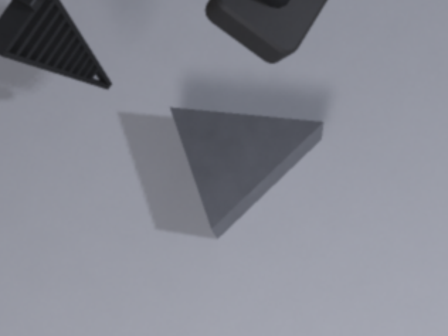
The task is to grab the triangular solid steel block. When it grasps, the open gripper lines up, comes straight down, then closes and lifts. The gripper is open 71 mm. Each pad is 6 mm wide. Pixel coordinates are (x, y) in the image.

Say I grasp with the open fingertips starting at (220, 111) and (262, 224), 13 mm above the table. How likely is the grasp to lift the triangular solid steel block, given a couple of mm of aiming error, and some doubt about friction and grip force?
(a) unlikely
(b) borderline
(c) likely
b
